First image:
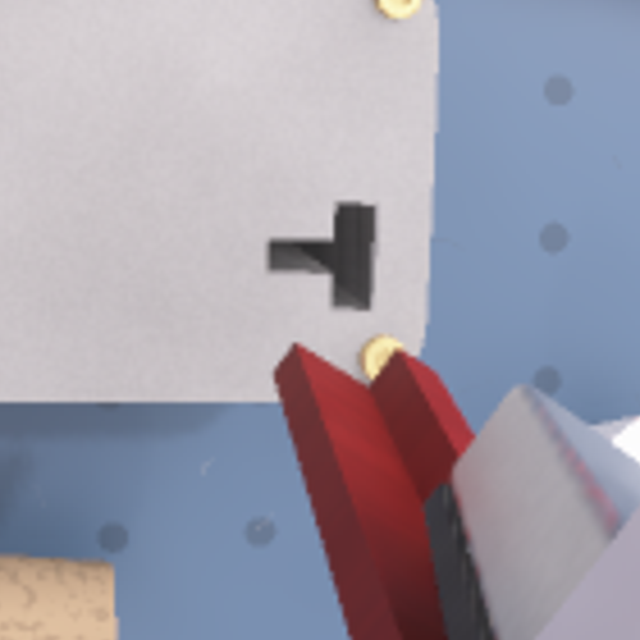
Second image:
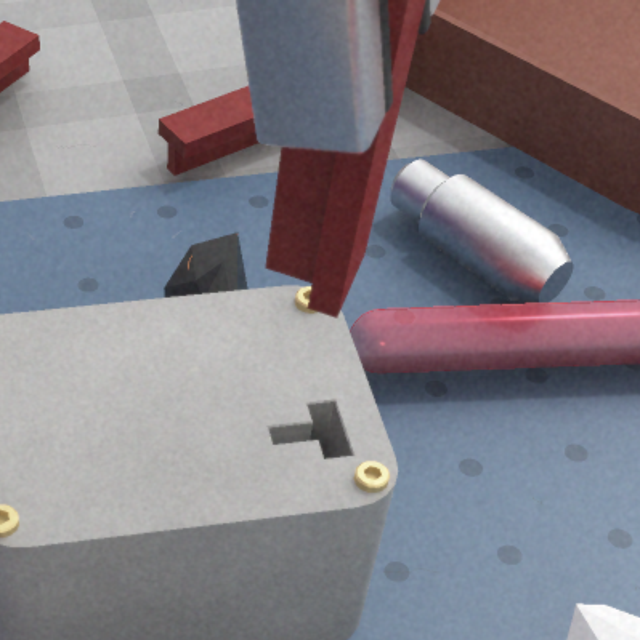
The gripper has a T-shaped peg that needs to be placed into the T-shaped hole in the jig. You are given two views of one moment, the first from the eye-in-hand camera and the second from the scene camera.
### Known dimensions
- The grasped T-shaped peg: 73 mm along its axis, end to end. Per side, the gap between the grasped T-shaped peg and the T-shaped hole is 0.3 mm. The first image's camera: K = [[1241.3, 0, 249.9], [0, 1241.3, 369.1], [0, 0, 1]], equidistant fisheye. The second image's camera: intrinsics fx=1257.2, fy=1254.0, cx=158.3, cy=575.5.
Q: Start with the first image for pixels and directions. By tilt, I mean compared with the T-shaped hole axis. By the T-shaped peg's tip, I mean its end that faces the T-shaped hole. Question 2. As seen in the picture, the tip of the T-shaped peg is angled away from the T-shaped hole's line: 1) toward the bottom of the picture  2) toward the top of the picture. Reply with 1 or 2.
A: 2
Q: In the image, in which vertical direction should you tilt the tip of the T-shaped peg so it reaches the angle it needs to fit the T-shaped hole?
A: Down
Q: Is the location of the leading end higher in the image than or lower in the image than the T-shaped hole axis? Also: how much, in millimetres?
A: 6.5 mm lower
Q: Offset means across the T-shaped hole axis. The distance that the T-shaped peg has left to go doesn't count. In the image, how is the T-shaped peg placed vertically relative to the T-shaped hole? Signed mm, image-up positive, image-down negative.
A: -6.5 mm
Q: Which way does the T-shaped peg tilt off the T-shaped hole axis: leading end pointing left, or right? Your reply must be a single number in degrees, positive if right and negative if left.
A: 2
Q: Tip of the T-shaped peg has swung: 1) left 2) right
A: 2
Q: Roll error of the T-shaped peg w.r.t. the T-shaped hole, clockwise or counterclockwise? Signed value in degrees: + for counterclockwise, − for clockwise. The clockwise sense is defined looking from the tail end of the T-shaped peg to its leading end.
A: -32
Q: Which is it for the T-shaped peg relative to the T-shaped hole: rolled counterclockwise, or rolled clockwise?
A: clockwise
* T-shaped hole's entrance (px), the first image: (321, 257)
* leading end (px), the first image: (340, 391)
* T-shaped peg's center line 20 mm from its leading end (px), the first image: (383, 497)
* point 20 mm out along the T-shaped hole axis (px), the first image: (356, 281)
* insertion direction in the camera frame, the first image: [-0.13, -0.22, 0.97]
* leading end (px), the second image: (310, 272)
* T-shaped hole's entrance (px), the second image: (307, 431)
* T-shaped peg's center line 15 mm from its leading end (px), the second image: (323, 198)
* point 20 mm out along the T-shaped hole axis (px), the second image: (320, 347)
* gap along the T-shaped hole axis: 41.8 mm
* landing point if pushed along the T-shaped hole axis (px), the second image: (283, 463)
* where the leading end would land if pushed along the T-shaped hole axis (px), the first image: (272, 310)
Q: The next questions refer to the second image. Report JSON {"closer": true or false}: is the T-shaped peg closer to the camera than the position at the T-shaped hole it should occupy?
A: {"closer": true}
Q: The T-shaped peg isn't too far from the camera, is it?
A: No, it isn't.
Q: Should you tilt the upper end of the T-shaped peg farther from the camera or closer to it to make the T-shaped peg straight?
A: farther
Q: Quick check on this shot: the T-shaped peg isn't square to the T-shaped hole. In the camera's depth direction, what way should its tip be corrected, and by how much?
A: Toward the camera, 10°
